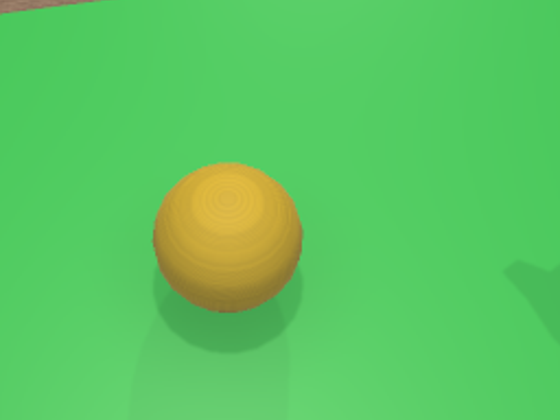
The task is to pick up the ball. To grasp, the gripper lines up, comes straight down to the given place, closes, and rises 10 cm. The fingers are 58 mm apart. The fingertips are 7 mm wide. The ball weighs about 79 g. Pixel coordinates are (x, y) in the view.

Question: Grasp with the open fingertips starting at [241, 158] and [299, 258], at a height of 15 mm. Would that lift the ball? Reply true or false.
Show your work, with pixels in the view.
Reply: Way in: a finger hits the ball at [295, 226].
Answer: false
